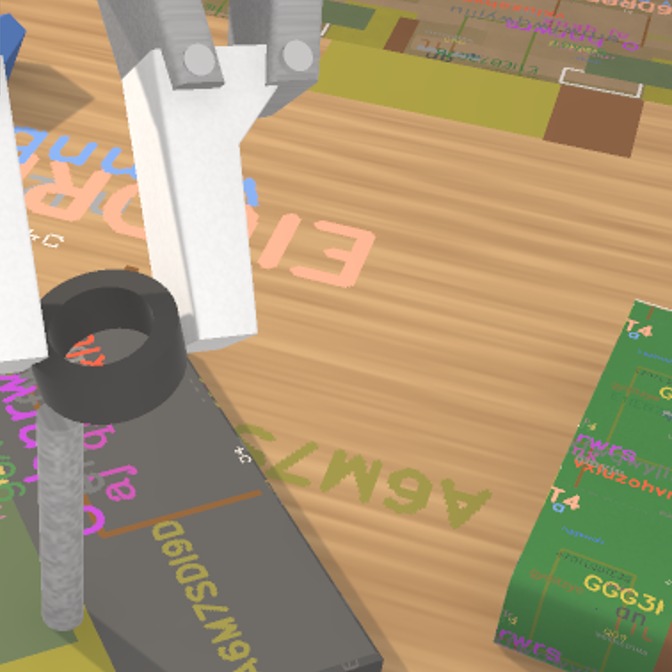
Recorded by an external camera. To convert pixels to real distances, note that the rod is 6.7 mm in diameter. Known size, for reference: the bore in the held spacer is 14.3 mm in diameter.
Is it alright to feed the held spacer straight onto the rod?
No. Tilt the held spacer's top 11 degrees right and 7 degrees farther from the camera, pivoting on its bottom. Shift the held spacer 7.3 mm left. Then guide it straight on.
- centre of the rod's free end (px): [59, 415]
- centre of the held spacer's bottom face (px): [111, 366]
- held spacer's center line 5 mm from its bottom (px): [105, 342]
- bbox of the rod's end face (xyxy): [36, 399, 83, 431]
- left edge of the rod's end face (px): [36, 415]
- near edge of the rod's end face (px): [59, 431]
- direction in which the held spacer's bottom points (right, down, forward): [0.17, 0.67, 0.72]
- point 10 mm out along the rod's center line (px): [58, 361]
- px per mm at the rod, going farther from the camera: 4.8
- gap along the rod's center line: 8.8 mm
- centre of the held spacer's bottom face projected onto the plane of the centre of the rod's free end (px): [111, 414]
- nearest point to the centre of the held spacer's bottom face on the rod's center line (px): [58, 367]
